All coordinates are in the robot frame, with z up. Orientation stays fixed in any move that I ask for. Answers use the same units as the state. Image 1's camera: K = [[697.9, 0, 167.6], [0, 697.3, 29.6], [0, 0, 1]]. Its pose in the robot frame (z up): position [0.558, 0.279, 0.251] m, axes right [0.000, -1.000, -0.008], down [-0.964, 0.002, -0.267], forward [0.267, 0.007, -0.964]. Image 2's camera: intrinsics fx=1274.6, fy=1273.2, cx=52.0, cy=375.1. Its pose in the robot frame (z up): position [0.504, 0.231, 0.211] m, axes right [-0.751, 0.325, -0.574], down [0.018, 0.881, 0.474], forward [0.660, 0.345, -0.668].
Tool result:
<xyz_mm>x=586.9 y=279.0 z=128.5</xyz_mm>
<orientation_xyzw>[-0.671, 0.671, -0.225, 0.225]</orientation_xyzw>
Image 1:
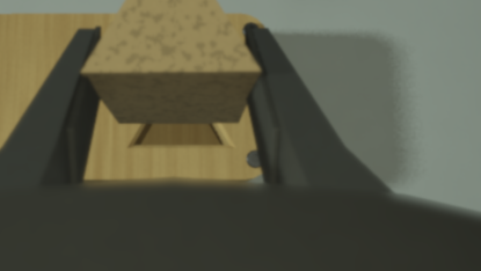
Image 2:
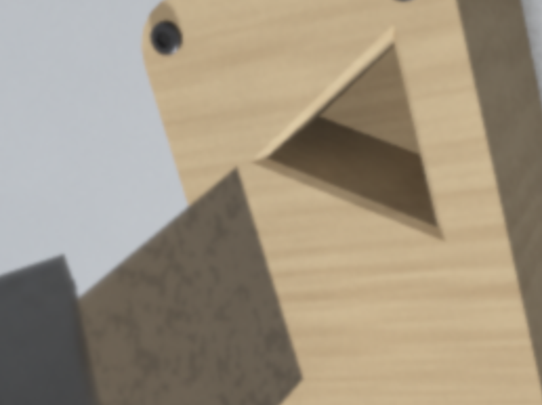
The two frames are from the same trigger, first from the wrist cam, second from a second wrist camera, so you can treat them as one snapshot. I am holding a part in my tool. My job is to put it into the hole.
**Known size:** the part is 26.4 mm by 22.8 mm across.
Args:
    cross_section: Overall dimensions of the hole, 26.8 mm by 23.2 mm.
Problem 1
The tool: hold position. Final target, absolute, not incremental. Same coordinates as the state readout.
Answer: x=586.9 y=279.0 z=128.5
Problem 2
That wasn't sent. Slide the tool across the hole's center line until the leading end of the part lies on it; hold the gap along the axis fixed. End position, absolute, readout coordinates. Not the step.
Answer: x=586.9 y=278.0 z=128.5
